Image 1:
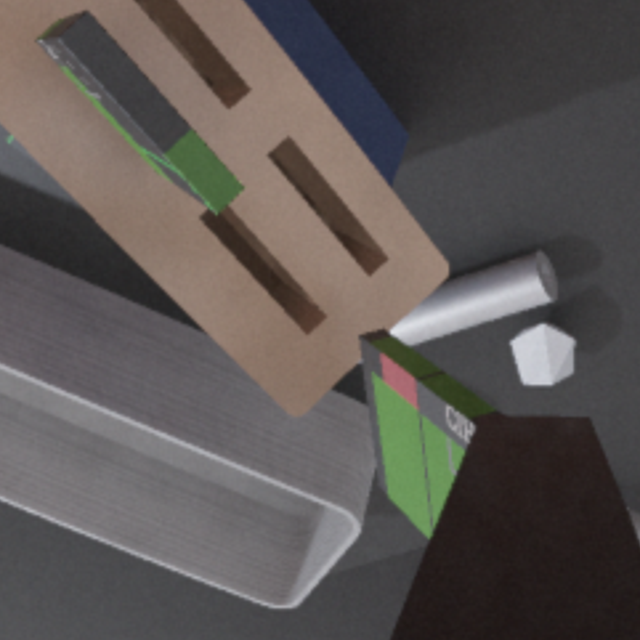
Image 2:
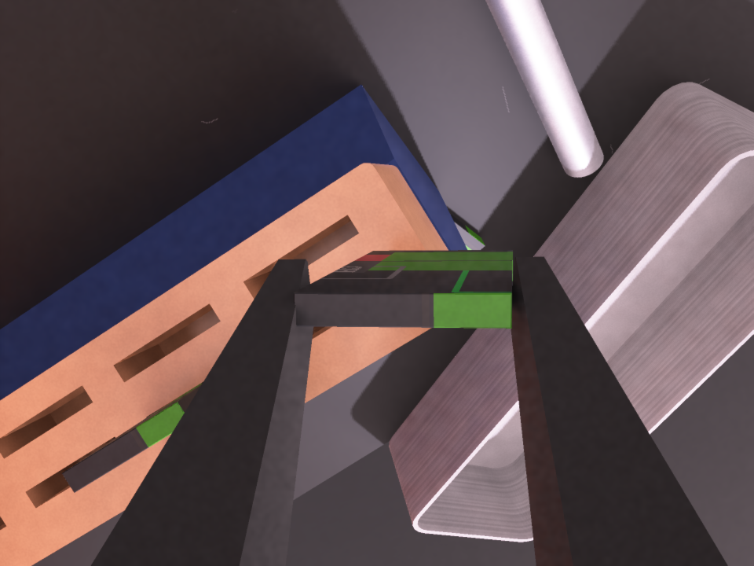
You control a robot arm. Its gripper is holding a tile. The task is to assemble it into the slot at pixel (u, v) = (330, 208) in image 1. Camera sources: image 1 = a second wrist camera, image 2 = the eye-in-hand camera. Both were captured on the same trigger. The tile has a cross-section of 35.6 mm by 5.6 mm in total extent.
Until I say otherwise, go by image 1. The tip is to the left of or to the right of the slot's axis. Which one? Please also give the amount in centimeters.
right, 0.3 cm
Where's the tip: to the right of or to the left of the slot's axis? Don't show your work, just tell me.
right
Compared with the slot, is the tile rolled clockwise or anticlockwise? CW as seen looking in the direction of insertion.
clockwise
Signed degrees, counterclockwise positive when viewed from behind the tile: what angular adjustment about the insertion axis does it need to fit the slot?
+31
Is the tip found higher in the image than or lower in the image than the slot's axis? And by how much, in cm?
lower, 4.1 cm
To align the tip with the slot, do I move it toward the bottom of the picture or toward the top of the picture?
up
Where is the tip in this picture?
[380, 409]
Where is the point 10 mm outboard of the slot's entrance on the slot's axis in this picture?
[348, 217]
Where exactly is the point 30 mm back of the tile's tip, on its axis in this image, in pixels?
[445, 467]
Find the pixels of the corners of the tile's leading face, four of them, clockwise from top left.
[358, 334], [383, 327], [401, 477], [378, 485]
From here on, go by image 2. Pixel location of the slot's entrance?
[300, 257]
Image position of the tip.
[442, 261]
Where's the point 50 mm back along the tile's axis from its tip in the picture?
[420, 286]
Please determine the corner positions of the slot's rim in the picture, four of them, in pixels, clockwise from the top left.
[243, 281], [347, 214], [359, 233], [254, 299]
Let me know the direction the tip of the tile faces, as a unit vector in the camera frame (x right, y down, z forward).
[0.16, -0.13, 0.98]
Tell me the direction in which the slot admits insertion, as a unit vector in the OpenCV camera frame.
[0.16, -0.13, 0.98]
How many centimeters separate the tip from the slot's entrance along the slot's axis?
1.4 cm
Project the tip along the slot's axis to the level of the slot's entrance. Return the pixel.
[446, 255]
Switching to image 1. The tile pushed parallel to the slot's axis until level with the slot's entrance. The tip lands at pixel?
[355, 386]
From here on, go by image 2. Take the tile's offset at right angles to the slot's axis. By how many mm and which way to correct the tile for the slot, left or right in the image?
41 mm left
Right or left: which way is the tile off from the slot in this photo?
It's off to the right.
